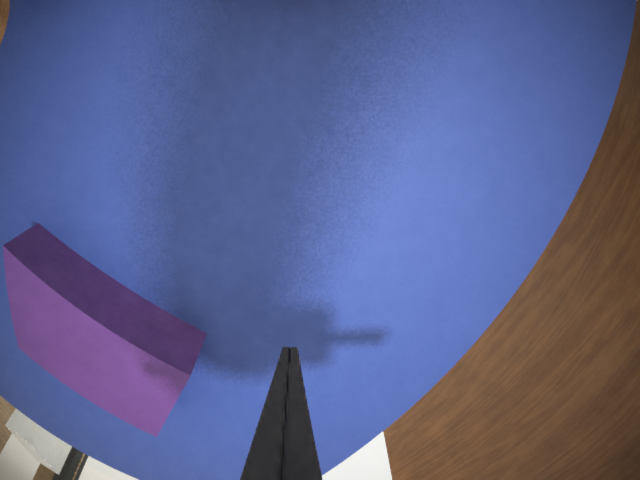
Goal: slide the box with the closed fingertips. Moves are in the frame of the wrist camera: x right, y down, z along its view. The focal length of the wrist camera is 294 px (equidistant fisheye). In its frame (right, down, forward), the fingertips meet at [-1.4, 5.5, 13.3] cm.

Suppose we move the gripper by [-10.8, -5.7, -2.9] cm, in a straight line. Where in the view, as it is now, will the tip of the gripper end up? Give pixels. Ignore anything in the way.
[65, 234]

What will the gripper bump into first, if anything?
Nothing
